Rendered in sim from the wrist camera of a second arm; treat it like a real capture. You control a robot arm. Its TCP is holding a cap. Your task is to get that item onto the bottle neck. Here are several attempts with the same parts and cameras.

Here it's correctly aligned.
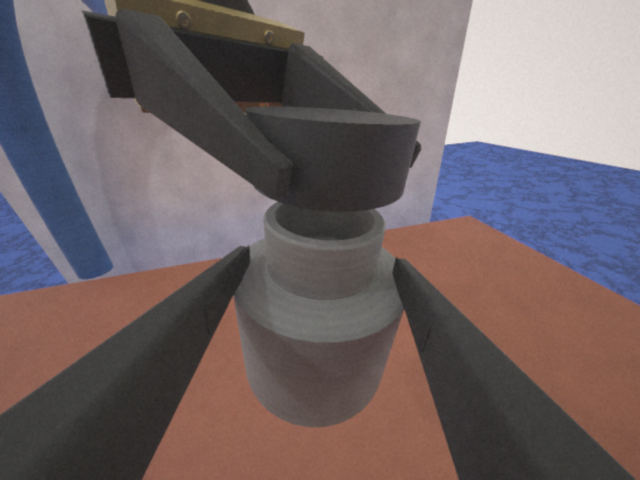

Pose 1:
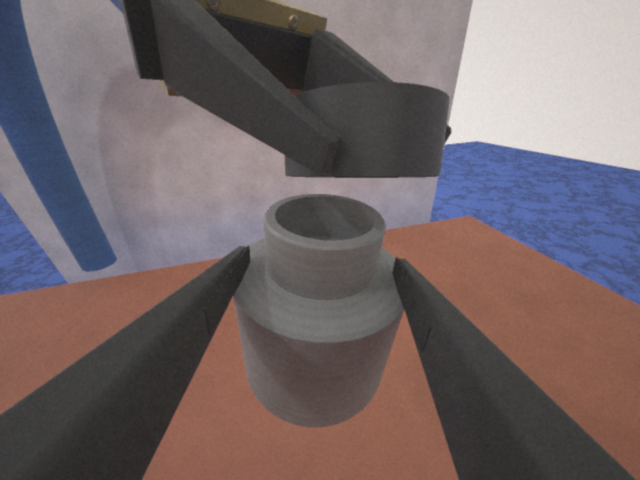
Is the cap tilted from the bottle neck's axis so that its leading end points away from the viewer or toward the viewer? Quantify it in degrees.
15° toward
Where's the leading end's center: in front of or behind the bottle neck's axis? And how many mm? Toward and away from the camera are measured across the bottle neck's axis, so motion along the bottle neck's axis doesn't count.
2 mm behind
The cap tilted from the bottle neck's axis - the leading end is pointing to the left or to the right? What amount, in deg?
5° right
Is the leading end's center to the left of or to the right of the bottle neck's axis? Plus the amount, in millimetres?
10 mm right
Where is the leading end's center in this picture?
(359, 175)
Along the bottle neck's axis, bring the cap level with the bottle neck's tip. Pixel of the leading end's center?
(353, 214)

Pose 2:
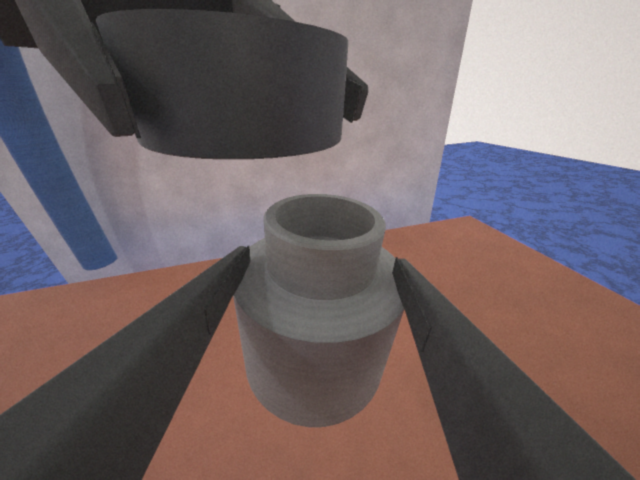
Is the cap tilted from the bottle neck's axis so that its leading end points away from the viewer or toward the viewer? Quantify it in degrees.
1° away
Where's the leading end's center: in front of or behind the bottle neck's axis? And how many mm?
8 mm in front
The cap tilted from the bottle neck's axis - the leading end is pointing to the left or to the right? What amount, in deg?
2° right
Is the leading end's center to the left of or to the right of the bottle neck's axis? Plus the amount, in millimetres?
22 mm left
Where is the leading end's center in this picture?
(248, 135)
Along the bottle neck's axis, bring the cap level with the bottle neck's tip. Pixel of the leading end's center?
(256, 224)

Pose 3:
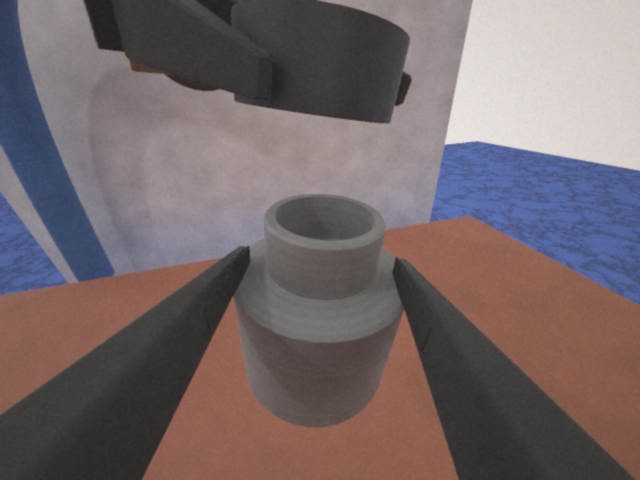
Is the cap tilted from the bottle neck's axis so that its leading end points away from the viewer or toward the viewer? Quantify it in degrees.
2° toward
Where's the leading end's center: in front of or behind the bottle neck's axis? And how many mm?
9 mm behind
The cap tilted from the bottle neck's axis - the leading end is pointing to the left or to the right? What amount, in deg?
4° left
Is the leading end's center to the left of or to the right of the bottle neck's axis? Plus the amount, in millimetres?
5 mm left
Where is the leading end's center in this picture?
(314, 112)
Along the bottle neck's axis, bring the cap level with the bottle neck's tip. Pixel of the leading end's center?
(310, 203)

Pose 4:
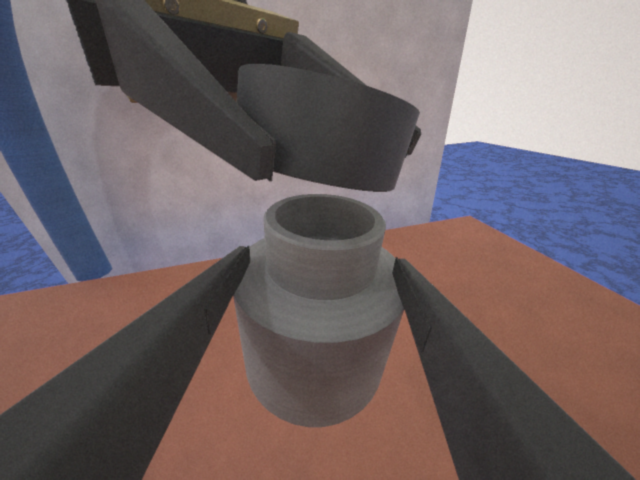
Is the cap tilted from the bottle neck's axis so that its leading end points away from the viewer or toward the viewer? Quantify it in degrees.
8° toward
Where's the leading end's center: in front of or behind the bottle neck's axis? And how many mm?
3 mm in front
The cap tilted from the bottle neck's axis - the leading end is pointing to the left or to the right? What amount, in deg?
9° left
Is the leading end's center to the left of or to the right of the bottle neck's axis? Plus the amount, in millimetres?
4 mm left
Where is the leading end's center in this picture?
(316, 168)
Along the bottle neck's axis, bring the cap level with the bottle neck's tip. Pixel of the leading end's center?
(313, 218)

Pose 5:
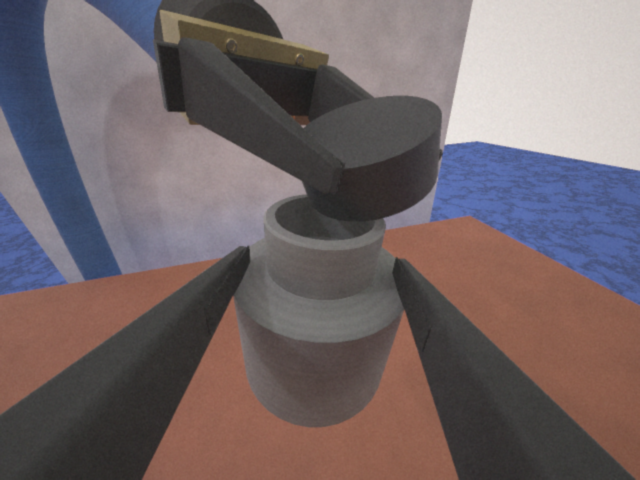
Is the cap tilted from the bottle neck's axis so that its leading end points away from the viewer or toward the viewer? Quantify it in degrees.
18° away
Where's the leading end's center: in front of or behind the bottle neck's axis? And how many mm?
15 mm behind
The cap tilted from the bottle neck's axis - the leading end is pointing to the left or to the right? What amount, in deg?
17° right
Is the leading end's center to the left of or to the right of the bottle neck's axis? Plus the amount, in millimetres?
14 mm right
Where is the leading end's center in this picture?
(367, 178)
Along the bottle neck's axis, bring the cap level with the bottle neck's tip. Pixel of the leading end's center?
(364, 202)
